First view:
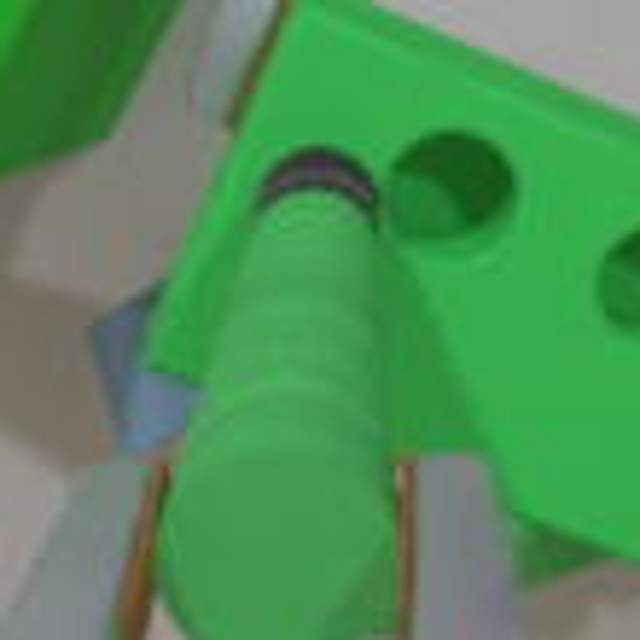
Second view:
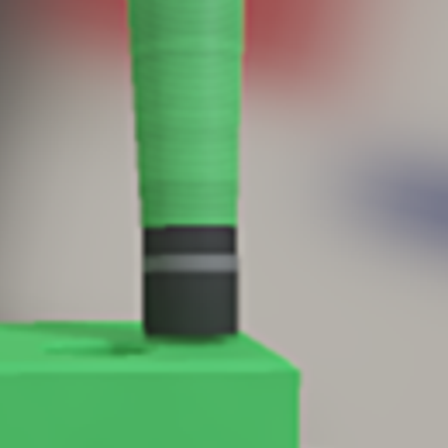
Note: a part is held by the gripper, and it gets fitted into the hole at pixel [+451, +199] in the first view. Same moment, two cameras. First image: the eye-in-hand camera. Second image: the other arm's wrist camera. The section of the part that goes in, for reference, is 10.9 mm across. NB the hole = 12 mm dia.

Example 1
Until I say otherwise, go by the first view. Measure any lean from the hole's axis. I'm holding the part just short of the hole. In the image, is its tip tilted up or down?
Up

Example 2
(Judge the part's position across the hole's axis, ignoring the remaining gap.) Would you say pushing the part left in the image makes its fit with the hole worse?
Yes

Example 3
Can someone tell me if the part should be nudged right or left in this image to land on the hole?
It should be nudged right.

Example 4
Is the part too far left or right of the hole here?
left

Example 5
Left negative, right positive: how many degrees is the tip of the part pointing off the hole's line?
2°
